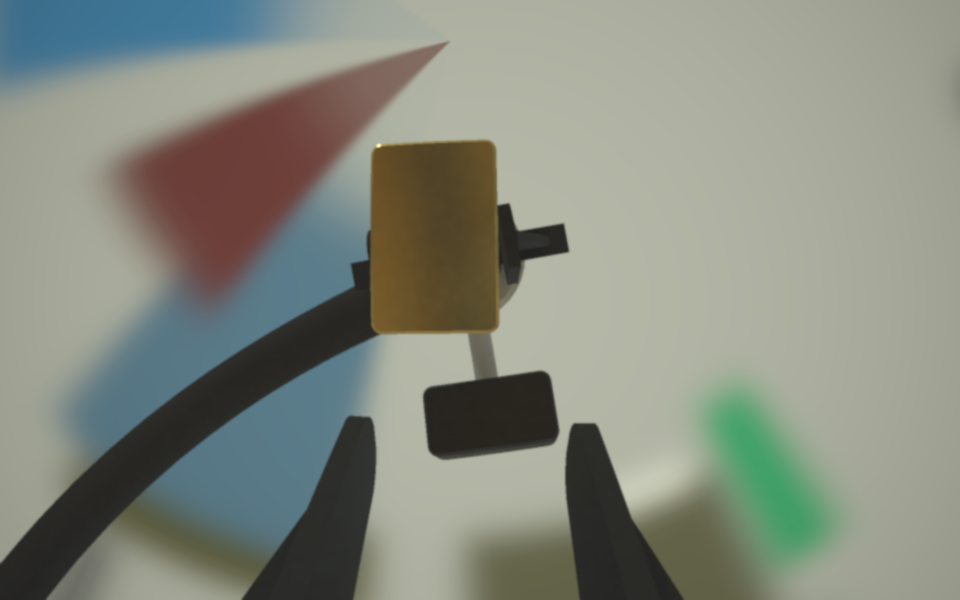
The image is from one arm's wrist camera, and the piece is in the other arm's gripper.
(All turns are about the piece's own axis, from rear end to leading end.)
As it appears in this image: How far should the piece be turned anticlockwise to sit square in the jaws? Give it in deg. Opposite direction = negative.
9
